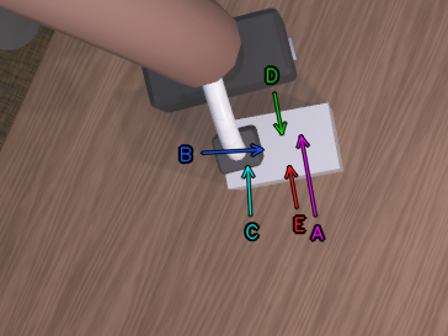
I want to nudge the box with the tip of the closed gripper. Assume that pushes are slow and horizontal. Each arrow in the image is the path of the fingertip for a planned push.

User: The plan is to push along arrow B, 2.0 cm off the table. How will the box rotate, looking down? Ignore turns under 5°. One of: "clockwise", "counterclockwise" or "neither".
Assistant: neither
